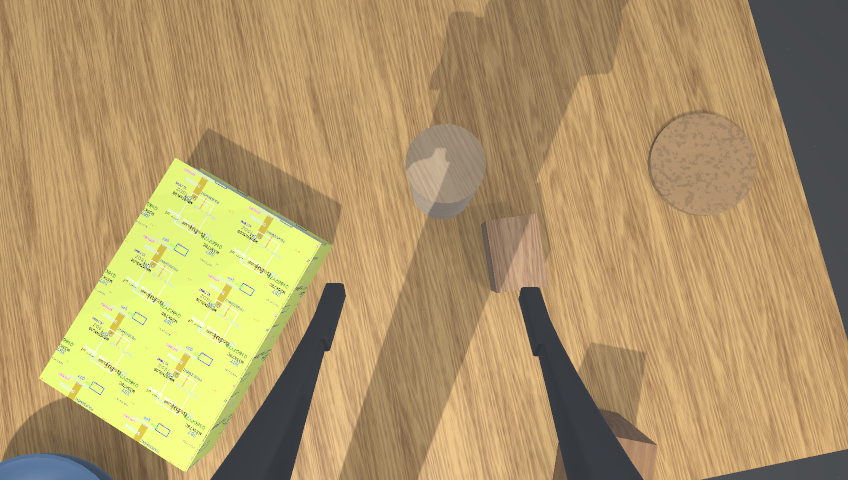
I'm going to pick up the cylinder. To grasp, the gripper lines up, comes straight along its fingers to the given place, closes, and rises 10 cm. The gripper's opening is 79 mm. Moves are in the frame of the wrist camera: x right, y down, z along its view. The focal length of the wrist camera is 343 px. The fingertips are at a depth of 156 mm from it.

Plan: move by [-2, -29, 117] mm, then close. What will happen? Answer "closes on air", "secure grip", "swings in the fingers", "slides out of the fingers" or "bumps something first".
closes on air

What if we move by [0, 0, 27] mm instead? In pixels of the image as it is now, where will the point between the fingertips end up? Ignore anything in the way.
[430, 283]

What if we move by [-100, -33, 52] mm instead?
[264, 224]

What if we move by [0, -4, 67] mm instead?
[429, 270]
